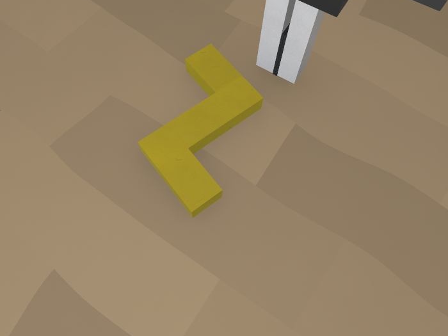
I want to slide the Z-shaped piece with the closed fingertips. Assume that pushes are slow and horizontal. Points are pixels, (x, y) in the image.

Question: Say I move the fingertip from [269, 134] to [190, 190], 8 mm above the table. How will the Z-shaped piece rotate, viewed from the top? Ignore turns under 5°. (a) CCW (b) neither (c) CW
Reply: c
